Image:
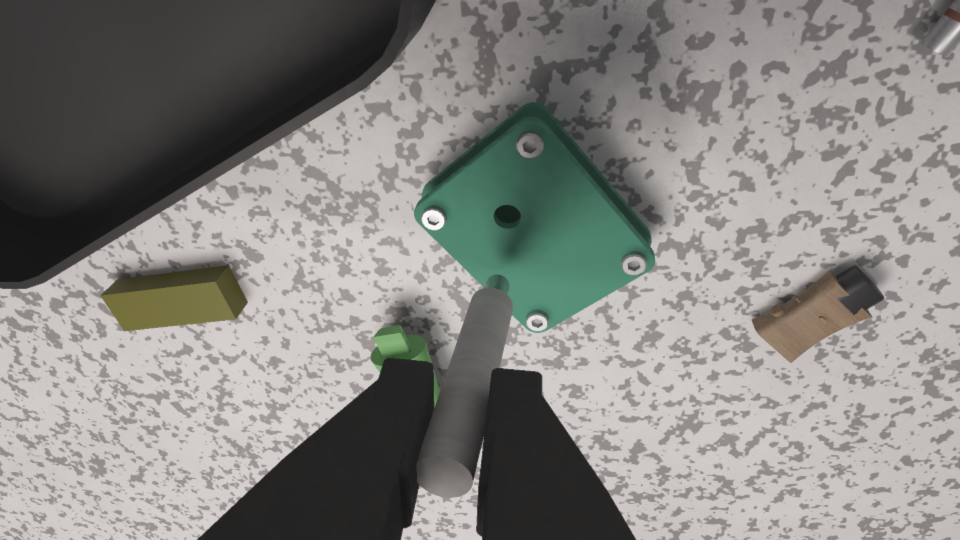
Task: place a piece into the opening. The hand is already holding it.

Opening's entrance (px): (507, 216)
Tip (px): (497, 284)
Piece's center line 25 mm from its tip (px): (482, 340)
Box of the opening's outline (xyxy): [493, 204, 521, 228]
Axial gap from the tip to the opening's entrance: 8.5 mm
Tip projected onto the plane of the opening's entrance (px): (501, 266)
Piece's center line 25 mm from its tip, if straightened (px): (487, 344)
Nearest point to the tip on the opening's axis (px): (504, 233)

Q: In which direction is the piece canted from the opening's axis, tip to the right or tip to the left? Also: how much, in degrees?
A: 3 degrees right

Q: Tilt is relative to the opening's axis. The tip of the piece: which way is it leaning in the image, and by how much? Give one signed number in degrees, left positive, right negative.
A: -3°

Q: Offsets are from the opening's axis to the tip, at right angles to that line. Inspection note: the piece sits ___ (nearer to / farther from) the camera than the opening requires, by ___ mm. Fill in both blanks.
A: Farther from, 16.4 mm

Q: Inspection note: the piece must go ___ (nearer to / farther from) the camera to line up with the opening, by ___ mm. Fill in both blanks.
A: Nearer to, 16.4 mm

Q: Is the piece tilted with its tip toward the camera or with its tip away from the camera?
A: It's tilted 2° with its tip away from the camera.

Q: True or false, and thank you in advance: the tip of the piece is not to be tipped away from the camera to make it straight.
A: True
